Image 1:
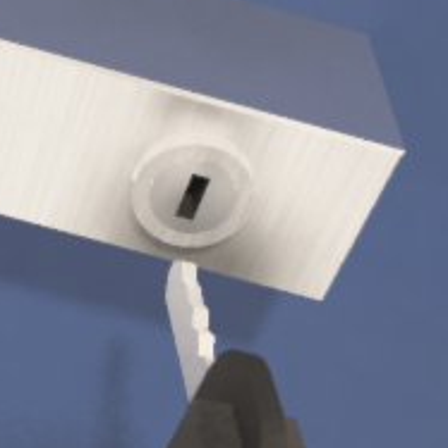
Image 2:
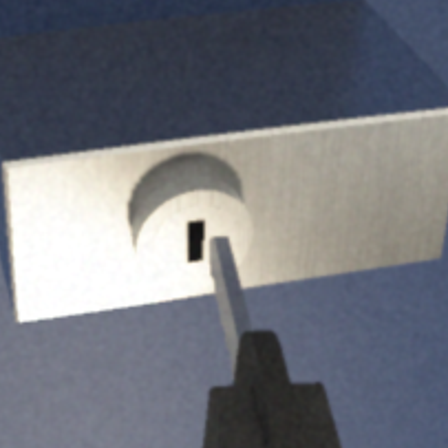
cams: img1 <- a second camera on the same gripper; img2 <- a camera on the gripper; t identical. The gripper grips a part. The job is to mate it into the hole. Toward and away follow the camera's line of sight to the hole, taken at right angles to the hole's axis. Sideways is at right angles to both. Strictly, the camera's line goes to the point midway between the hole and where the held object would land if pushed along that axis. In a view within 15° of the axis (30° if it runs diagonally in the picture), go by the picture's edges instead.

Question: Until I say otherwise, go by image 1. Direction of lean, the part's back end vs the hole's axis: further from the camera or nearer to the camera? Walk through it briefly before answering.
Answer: Leading end at [178, 267]
20 mm back along its center line: [199, 354]
If it were straight, that would be at [179, 352]
The difference has a component of 3.3 px further from the camera
At about 5.68 px/mm, that's 3.3 / 5.68 = 0.6 mm
Its back end leans asin(0.6 / 20) = 2° that way, so its leading end points nearer to the camera
Answer: further

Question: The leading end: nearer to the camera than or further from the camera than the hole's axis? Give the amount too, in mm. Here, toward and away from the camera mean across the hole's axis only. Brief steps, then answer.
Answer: Image 1: leading end at [178, 267], hole at [192, 197]
Image 2: leading end at [215, 244], hole at [195, 241]
Let g be the gap along the axis, d the offset away from image 1's camera, and s the offset to the right in image 1
s ≈ -2.3 mm
In image 1 it looks 10.4 mm out along the axis: 0.53 g + 0.85 d + 0.01 s = 10.4
In image 2 it looks 1.6 mm out along the axis: 0.62 g - 0.78 d - 0.02 s = 1.6
Solving: g = 10.0 mm, d = 6.0 mm
Answer: further, 6.0 mm

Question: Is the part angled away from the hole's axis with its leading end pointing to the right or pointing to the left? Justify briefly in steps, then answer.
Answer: Leading end at [178, 267]
20 mm back along its center line: [199, 354]
If it were straight, that would be at [179, 352]
The difference has a component of 20.6 px to the right
At about 7.51 px/mm, that's 20.6 / 7.51 = 2.7 mm
Its back end leans asin(2.7 / 20) = 8° that way, so its leading end points to the left
Answer: left

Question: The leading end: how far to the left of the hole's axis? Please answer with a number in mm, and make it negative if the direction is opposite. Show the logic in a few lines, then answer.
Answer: Leading end at [178, 267], hole at [192, 197]
Gap along the axis ≈ 10.1 mm
Pushed straight in, it lands at [177, 230]
Its miss has a component of 15.4 px to the left
Scale that way ≈ 6.58 px/mm
Offset = 15.4 / 6.58 = 2.3 mm
Answer: 2.3

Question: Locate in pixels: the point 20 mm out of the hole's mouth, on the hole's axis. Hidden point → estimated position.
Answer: [194, 272]

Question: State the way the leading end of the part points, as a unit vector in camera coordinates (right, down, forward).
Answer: [-0.01, -0.62, 0.79]

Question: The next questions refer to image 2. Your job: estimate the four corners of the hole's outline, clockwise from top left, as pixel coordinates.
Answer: [186, 221], [205, 218], [203, 261], [185, 263]

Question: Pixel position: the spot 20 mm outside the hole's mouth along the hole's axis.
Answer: [233, 322]

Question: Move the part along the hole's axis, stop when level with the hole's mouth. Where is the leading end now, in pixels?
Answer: [197, 206]

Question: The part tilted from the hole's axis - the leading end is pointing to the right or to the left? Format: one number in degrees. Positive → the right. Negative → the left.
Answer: 8

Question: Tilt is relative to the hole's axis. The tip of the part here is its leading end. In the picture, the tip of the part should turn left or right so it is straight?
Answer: left

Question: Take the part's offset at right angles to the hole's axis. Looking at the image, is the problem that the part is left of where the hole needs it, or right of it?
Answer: It's right of it.

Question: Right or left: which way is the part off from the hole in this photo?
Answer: It's off to the right.
